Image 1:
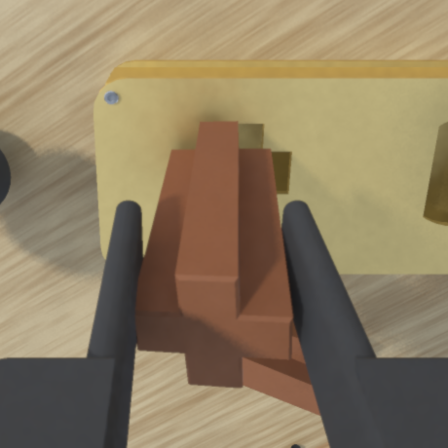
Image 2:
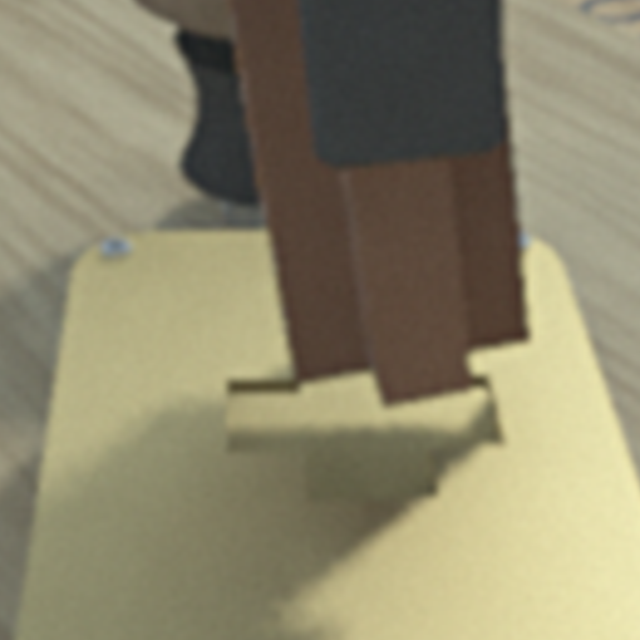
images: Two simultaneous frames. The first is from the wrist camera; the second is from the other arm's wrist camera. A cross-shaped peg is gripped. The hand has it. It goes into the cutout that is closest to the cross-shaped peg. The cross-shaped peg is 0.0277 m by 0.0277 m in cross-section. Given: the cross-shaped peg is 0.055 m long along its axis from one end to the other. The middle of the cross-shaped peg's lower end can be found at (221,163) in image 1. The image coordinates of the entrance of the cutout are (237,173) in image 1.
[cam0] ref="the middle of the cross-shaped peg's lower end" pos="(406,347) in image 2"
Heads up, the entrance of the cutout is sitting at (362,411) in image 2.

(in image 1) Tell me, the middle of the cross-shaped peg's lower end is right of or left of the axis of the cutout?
left

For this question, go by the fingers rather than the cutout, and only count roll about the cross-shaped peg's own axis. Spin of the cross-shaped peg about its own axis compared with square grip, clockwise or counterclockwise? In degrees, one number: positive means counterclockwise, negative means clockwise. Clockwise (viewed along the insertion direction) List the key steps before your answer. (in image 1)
Across its tip, its midline runs from (175,163) to (268,163)
Square in the fingers, that would run from (175,160) to (268,166)
So it's rolled about 5° counterclockwise
Answer: 5

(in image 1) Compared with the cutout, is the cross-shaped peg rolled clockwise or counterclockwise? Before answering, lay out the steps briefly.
Across its tip, its midline runs from (175,163) to (268,163)
Matched to the cutout, that would run from (175,160) to (268,166)
So it's rolled about 5° counterclockwise
Answer: counterclockwise

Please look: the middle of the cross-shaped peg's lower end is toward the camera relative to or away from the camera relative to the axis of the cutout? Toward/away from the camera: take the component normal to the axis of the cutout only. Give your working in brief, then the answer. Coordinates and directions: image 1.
Image 1: tip at (221,163), cutout at (237,173)
Image 2: tip at (406,347), cutout at (362,411)
Let g be the gap along the axis, d the offset away from image 1's camera, and s the offset to the right in image 1
s ≈ -3.9 mm
In image 1 it looks -3.9 mm out along the axis: 0.46 g + 0.89 d + 0.03 s = -3.9
In image 2 it looks 7.8 mm out along the axis: 0.8 g - 0.21 d - 0.56 s = 7.8
Solving: g = 5.2 mm, d = -6.9 mm
Answer: toward

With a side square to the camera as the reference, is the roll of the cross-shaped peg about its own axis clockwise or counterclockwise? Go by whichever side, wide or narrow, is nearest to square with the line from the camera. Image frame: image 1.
counterclockwise

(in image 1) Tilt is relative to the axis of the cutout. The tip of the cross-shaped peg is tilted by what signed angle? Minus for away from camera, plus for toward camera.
+6°

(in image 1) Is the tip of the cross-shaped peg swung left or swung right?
It's swung right.

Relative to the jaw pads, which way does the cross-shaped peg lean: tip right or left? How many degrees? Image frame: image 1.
right, 7°

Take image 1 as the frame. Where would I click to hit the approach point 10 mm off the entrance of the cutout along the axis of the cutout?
(242,189)

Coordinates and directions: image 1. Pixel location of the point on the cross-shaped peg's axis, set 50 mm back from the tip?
(212,312)

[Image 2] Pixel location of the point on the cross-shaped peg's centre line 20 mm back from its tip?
(386,190)

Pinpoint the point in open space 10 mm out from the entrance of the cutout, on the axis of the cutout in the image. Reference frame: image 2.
(364,340)

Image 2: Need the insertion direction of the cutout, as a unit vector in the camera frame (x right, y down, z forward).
[-0.02, 0.85, 0.53]

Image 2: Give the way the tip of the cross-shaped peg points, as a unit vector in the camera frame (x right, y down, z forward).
[0.13, 0.90, 0.43]

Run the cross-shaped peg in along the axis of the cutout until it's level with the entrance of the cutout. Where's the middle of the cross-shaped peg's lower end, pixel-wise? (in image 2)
(405,382)

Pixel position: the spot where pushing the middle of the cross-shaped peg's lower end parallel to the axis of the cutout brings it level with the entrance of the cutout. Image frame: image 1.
(219,156)

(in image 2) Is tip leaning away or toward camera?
toward

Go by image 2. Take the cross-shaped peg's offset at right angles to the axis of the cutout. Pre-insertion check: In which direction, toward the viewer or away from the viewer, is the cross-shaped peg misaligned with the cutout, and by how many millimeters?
Away from the viewer, 6.2 mm

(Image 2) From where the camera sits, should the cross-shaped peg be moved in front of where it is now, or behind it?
in front
